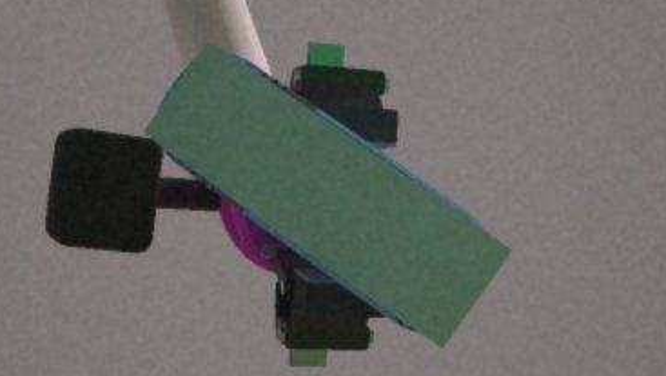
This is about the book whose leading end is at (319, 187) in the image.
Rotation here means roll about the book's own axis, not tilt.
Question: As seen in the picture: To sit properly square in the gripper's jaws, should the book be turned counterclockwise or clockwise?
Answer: Counterclockwise
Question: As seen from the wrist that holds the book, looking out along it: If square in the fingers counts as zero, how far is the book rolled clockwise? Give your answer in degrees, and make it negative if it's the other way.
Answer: -32
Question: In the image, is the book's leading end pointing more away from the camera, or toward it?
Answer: Toward
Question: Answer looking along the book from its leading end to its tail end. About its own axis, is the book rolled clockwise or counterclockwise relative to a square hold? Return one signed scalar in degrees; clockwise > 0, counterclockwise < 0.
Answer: +32
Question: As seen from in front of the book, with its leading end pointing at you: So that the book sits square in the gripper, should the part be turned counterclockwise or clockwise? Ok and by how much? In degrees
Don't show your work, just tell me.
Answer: Counterclockwise, 32°
